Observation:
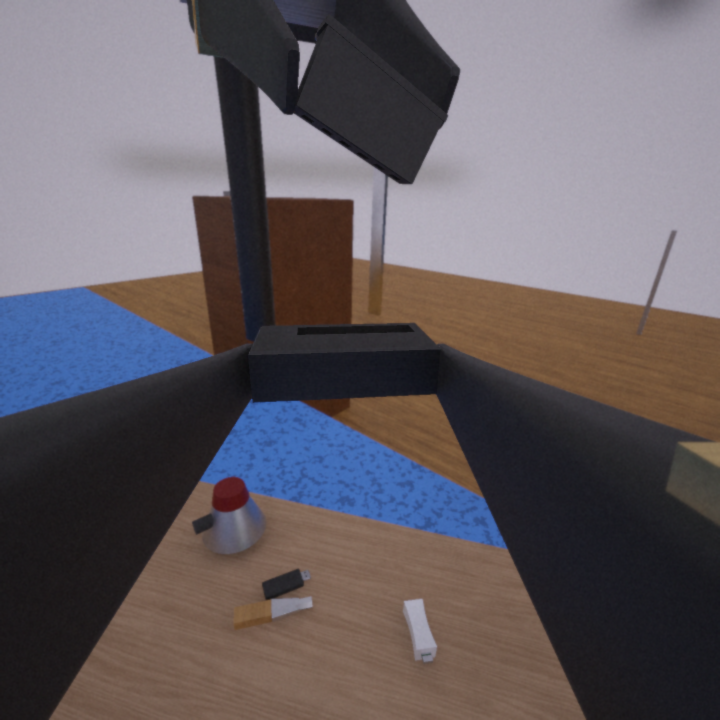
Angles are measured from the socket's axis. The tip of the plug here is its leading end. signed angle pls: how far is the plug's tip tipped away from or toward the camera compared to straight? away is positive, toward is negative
-5.3°

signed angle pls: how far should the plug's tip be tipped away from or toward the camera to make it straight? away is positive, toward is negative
+5.3°

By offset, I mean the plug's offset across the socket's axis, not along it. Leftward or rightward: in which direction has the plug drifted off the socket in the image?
Leftward

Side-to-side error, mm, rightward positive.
-0.8 mm

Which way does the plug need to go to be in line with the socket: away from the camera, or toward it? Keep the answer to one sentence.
It needs to go away from the camera.

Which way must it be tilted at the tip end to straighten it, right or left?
right
